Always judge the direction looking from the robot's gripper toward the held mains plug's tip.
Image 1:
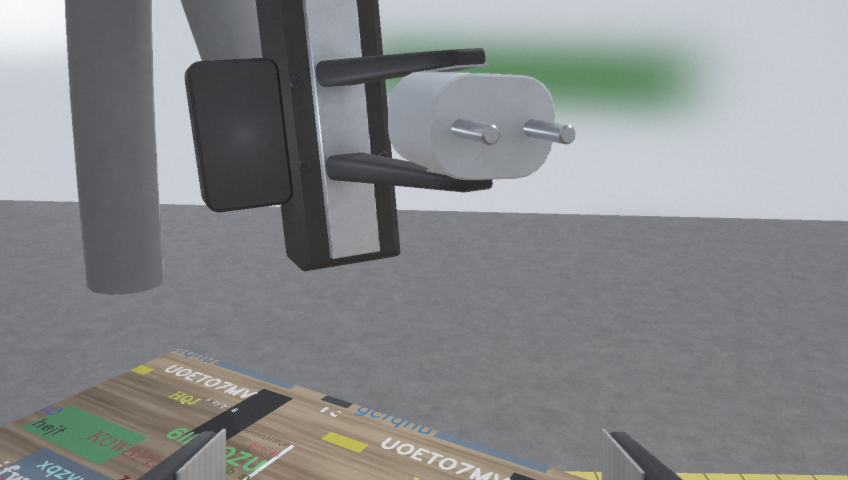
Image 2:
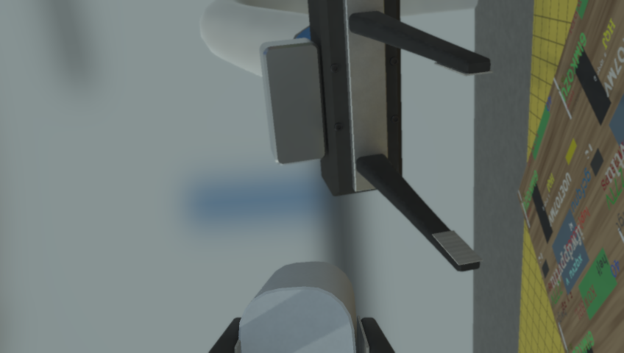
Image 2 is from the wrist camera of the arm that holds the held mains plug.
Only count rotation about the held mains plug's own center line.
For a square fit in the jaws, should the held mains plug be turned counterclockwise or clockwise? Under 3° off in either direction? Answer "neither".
Clockwise
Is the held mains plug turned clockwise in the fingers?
No
